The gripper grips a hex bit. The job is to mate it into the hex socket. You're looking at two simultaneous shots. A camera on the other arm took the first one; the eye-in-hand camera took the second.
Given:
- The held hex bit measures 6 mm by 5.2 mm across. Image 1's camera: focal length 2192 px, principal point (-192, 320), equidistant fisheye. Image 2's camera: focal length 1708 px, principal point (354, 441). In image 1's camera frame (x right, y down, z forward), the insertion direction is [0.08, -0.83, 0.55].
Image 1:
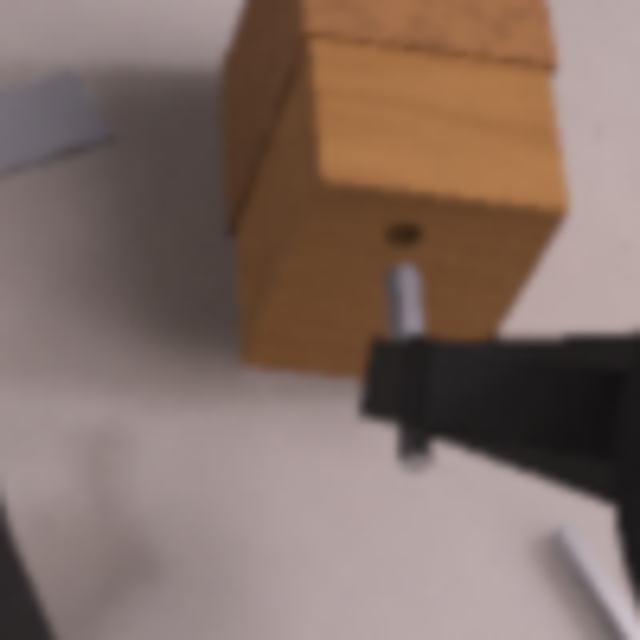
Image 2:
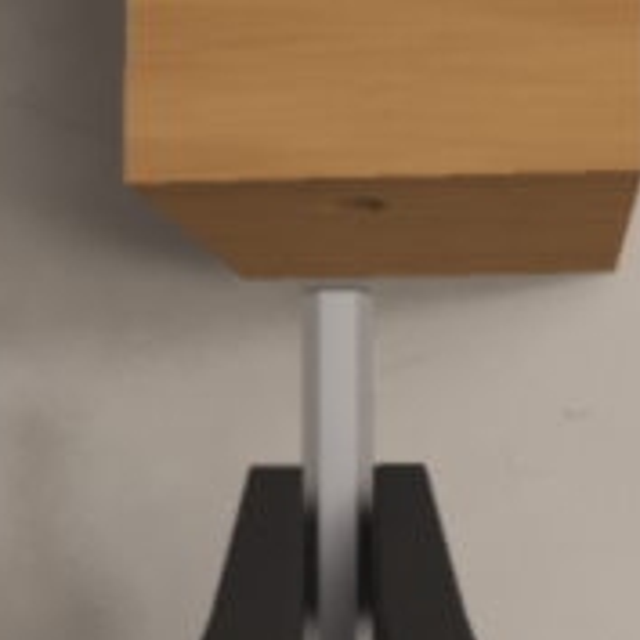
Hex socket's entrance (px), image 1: (402, 236)
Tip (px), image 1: (401, 273)
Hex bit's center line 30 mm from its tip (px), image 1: (414, 441)
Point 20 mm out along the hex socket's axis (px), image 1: (412, 343)
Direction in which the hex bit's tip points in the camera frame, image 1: [0.08, -0.83, 0.55]
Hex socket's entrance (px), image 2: (348, 205)
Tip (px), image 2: (337, 290)
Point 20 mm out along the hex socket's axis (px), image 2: (348, 440)
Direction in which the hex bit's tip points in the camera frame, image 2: [0.00, -1.00, 0.05]
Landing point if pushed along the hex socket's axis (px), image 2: (337, 205)
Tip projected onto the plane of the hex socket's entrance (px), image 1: (397, 235)

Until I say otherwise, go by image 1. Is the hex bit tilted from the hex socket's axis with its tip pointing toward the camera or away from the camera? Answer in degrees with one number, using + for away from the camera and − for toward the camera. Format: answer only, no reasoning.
0

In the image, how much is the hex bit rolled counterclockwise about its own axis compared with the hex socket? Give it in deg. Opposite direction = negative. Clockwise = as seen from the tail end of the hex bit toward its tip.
-7

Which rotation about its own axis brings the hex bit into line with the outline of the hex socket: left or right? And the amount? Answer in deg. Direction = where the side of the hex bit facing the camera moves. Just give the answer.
Left, 7 degrees
